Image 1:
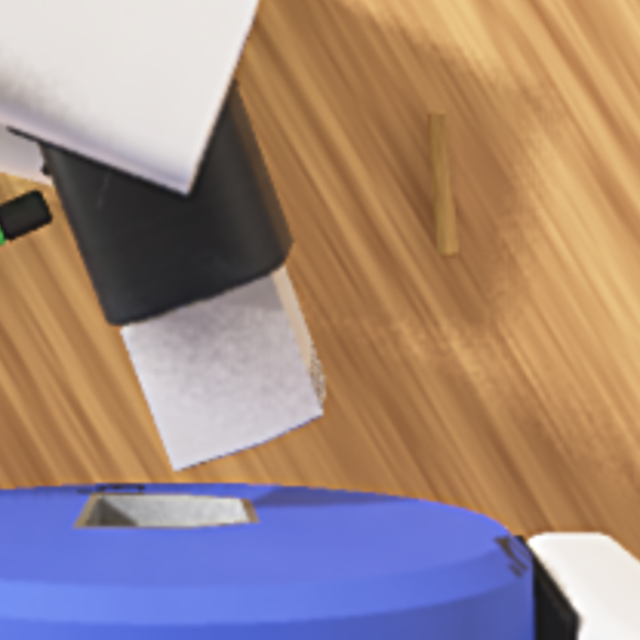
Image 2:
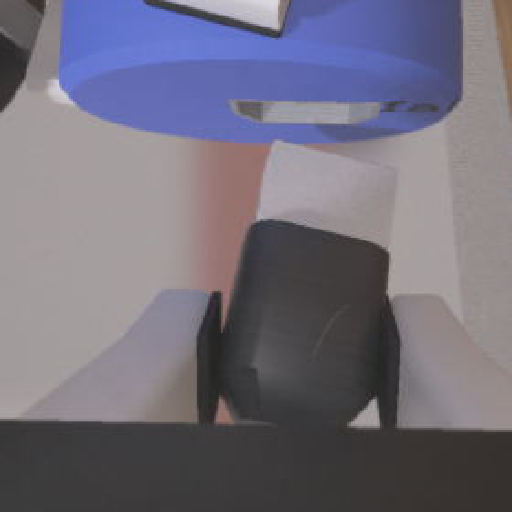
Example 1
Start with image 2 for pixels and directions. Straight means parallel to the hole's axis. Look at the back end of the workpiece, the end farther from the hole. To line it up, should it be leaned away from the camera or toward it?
Away
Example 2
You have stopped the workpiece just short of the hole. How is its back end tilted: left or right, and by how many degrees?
Left, 8°
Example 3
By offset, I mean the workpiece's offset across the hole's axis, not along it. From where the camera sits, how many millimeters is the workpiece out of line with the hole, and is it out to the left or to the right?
4 mm, to the right
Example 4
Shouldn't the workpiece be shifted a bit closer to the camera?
Yes
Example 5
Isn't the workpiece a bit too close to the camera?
No
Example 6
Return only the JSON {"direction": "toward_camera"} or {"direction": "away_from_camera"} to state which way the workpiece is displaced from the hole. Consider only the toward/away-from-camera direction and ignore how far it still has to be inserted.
{"direction": "away_from_camera"}
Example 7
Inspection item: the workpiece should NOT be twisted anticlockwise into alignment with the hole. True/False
False
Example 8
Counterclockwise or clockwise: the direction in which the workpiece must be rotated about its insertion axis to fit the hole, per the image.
counterclockwise
